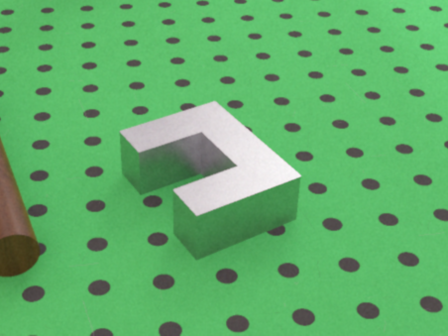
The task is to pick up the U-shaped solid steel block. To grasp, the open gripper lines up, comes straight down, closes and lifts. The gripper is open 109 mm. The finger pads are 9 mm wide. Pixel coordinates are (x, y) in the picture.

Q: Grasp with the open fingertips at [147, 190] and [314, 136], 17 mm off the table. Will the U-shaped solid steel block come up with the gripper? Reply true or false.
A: true
